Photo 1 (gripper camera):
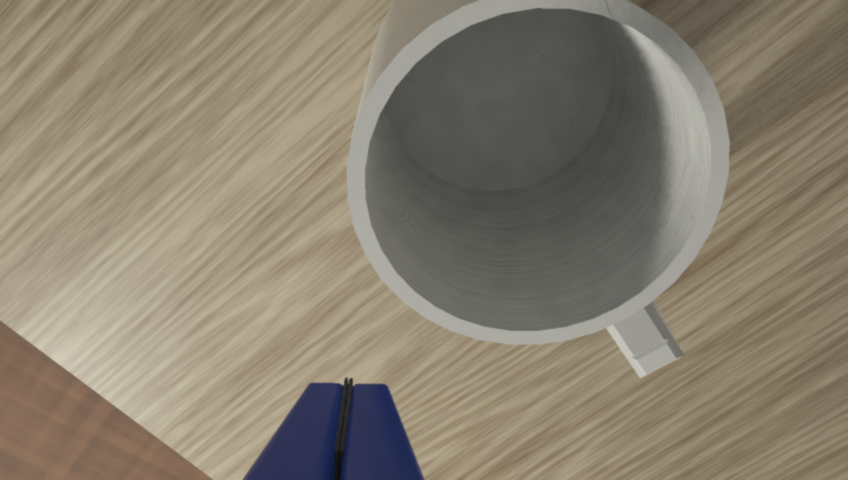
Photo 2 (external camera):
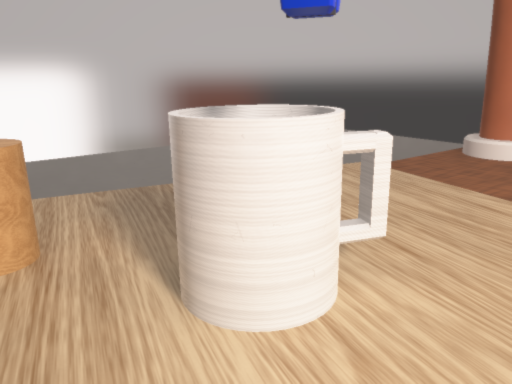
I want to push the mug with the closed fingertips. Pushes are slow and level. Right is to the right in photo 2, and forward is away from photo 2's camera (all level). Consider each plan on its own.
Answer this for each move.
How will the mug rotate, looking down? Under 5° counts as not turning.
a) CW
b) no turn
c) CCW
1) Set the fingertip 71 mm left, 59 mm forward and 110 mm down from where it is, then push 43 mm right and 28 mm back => c
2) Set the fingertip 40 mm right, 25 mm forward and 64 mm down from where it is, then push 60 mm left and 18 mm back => a
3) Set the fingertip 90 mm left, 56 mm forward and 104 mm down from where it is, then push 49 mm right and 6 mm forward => a
